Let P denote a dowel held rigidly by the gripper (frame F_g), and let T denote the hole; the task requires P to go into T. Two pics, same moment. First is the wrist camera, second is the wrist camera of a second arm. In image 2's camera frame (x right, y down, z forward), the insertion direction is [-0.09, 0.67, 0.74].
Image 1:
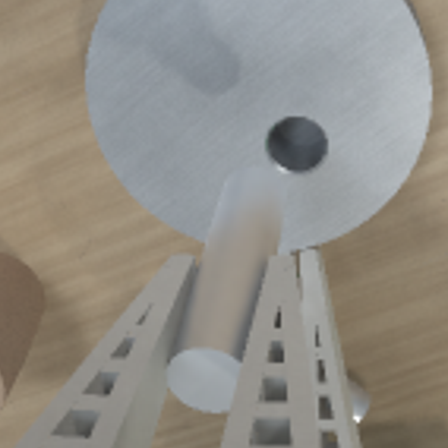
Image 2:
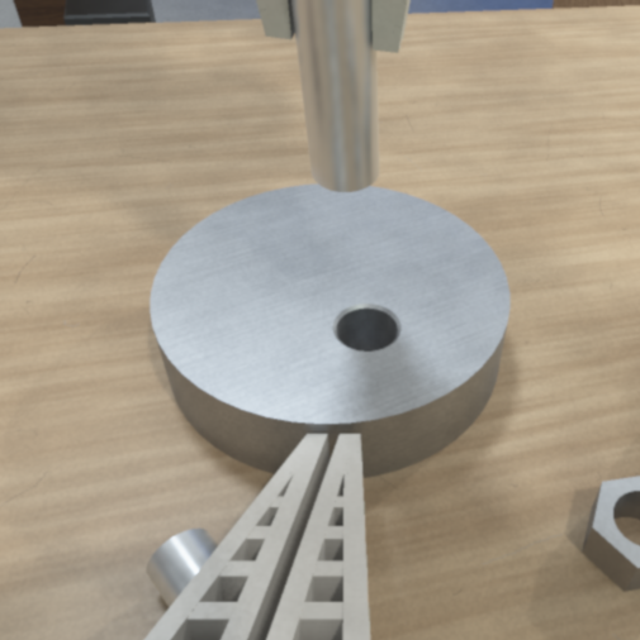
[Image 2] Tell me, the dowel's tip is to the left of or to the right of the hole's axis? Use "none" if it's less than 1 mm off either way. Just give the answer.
Left
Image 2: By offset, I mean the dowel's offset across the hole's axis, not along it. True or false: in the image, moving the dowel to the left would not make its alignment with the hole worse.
False
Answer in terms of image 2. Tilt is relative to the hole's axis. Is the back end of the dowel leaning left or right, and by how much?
Left, 2°
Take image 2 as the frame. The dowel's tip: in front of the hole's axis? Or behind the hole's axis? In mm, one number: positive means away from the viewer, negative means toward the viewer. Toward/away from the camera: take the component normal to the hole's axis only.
4.9
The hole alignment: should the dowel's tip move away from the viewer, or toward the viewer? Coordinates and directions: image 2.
Toward
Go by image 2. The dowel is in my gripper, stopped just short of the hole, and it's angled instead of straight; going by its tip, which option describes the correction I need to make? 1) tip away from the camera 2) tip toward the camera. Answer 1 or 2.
2
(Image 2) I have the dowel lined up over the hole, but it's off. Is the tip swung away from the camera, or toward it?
Away from the camera.
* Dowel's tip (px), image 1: (255, 195)
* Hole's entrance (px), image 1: (296, 146)
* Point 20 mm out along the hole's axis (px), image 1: (288, 181)
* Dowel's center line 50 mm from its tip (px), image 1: (210, 371)
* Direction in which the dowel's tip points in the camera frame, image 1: [0.01, -0.49, 0.87]
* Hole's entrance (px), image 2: (367, 326)
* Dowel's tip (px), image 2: (345, 169)
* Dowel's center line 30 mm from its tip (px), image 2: (334, 11)
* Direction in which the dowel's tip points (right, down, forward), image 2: [-0.07, 0.59, 0.80]
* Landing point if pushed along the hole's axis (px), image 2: (349, 311)
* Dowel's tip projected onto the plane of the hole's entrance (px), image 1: (276, 129)
